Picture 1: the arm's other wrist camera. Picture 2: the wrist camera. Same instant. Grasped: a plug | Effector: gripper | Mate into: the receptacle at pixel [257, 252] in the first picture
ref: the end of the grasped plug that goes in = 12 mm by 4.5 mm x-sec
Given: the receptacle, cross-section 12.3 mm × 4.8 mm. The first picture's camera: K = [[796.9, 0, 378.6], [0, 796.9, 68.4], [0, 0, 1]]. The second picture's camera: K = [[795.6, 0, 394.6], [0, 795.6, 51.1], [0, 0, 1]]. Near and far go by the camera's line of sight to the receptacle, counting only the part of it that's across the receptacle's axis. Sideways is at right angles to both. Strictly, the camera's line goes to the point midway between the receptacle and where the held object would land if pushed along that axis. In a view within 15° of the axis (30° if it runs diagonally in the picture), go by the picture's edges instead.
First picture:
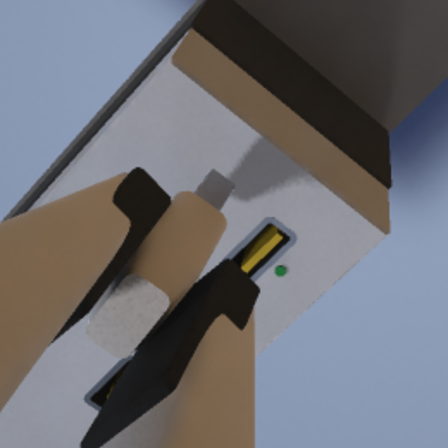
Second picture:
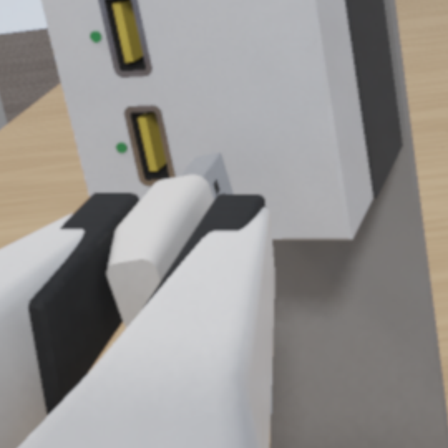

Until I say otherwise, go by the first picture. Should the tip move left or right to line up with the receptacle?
right

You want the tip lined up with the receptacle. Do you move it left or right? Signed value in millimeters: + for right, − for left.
10.6

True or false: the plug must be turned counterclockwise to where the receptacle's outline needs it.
False

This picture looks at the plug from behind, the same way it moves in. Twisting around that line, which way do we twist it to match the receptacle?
Clockwise.

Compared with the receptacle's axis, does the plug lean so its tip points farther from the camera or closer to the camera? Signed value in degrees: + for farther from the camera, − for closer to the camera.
3

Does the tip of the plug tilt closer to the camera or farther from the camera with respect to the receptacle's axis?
farther

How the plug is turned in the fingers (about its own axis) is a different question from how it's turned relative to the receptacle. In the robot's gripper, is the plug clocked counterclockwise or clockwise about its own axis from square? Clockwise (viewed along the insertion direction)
counterclockwise

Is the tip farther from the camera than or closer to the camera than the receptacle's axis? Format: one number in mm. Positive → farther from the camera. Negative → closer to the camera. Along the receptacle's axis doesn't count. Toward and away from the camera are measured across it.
-10.6

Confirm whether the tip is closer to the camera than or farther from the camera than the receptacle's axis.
closer

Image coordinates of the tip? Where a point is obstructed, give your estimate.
[203, 203]

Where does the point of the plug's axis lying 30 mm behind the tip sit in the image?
[130, 312]

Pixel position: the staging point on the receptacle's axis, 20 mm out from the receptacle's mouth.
[239, 331]

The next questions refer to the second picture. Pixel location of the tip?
[218, 188]

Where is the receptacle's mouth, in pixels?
[150, 146]

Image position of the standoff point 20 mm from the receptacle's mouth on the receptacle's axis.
[81, 201]

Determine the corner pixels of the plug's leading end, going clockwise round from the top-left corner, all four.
[194, 156], [221, 151], [242, 220], [215, 225]

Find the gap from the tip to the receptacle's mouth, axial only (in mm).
6.2 mm

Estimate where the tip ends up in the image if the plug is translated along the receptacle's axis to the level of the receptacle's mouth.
[234, 171]

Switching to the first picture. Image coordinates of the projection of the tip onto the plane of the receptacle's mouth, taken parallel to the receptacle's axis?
[210, 183]

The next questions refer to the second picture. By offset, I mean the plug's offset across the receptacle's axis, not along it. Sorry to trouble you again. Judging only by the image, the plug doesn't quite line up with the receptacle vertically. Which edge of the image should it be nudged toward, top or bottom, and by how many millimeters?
Top, 12.5 mm
